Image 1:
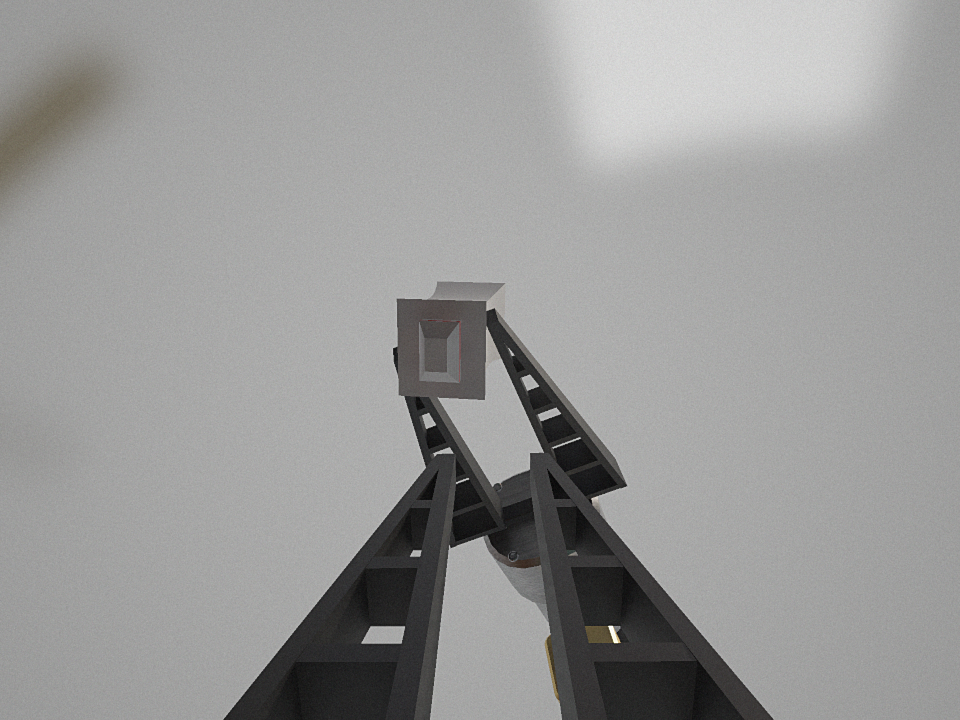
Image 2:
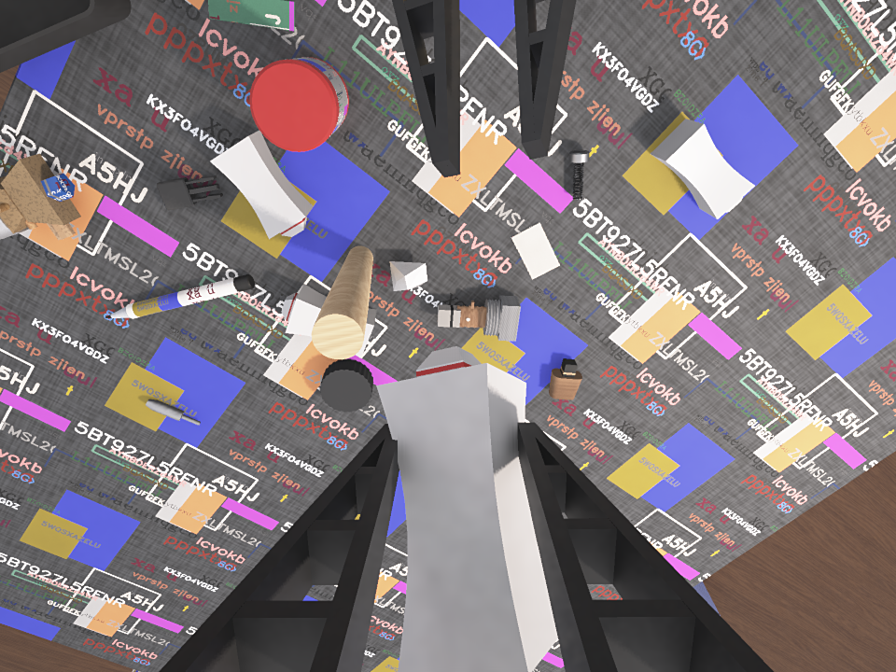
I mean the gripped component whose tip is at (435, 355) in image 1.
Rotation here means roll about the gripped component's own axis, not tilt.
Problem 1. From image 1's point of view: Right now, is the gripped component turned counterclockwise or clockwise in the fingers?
Clockwise

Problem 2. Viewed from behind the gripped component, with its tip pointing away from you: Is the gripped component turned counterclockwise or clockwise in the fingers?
Counterclockwise

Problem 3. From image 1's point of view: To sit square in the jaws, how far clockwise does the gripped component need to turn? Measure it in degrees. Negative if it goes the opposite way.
-23
